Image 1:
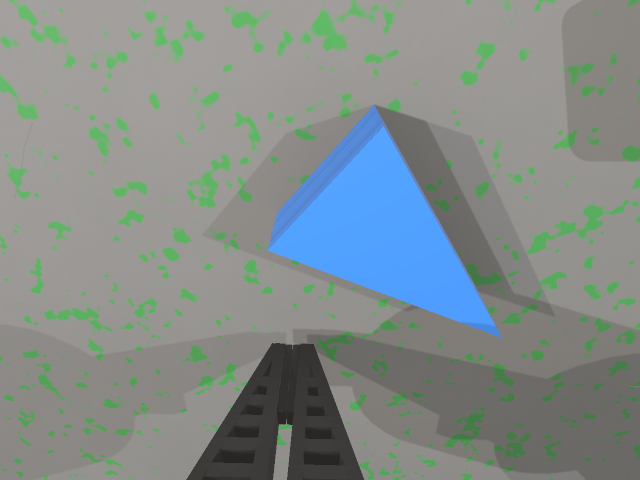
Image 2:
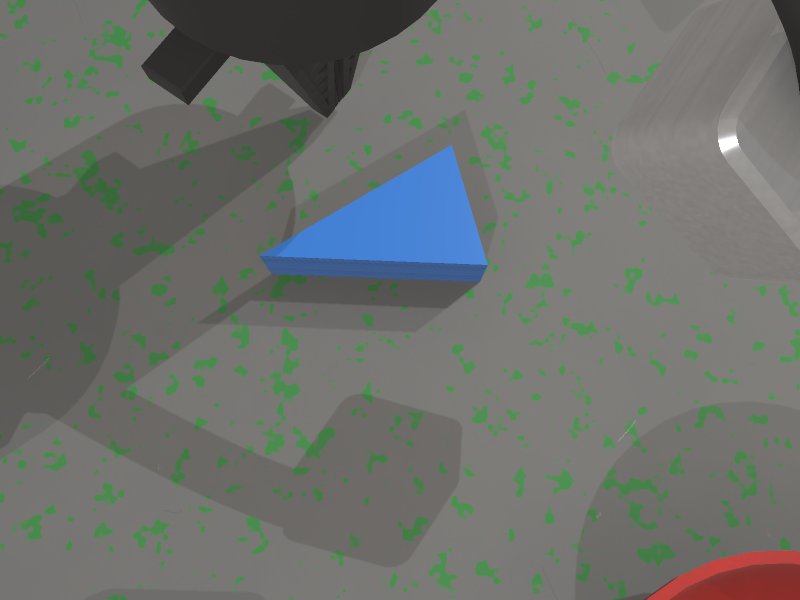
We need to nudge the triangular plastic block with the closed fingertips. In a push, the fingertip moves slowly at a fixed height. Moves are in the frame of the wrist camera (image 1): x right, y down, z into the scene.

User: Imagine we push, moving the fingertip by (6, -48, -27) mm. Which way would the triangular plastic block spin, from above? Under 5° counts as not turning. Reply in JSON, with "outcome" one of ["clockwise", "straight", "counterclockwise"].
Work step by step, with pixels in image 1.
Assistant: The push goes from (293, 350) to (310, 190).
In image 1, it goes mostly up.
The center of mass is at (384, 227).
The push's line passes left of the center of mass.
Pushing up, left of the center of mass, turns it clockwise.
Answer: {"outcome": "clockwise"}
